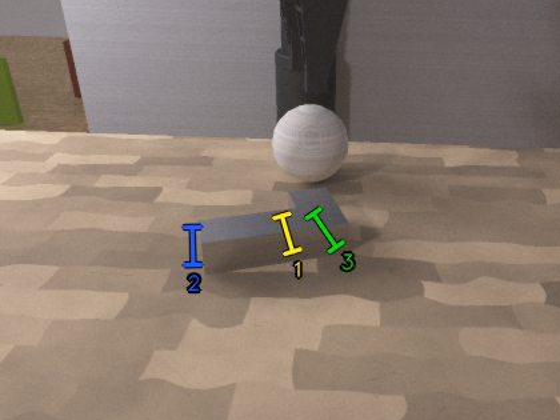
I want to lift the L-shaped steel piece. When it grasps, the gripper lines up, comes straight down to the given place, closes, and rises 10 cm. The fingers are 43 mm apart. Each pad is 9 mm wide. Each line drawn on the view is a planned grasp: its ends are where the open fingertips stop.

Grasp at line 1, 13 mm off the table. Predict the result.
It's held firmly, and lifts cleanly.
